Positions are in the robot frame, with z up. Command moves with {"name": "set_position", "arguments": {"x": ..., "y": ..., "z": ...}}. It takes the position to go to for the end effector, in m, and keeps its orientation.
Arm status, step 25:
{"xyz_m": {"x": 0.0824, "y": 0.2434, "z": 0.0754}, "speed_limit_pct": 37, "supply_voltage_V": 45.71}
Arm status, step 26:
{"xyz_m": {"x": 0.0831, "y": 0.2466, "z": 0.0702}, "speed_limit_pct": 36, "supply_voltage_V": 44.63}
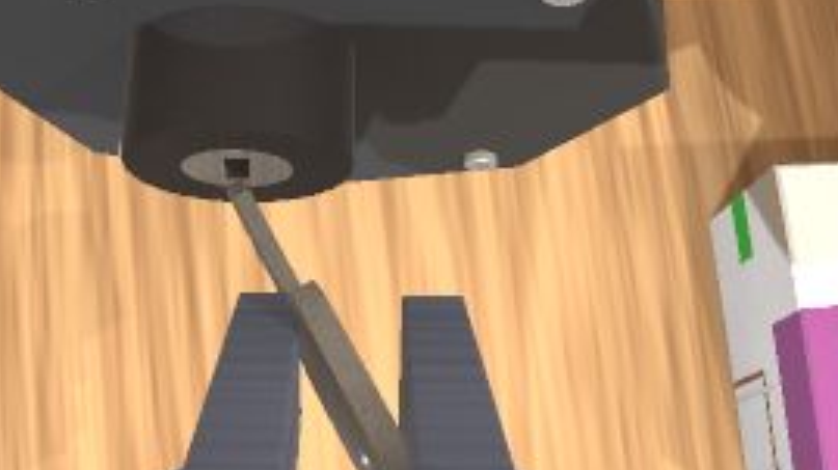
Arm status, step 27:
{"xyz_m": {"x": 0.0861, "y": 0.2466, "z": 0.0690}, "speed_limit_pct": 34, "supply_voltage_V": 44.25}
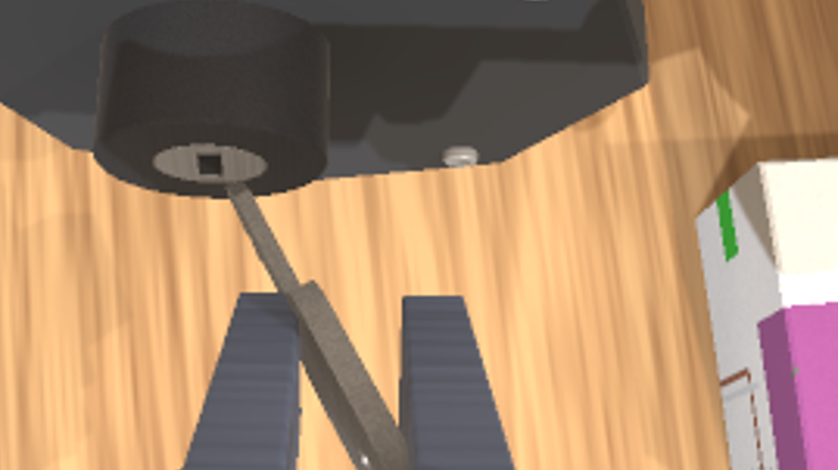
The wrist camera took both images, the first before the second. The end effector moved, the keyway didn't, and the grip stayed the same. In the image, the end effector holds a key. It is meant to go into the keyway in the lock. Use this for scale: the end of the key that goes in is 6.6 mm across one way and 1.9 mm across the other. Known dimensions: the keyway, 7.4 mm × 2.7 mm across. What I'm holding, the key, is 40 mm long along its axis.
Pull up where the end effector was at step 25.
{"x": 0.0824, "y": 0.2434, "z": 0.0754}
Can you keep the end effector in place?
{"name": "set_position", "arguments": {"x": 0.0861, "y": 0.2466, "z": 0.0690}}
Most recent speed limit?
34%
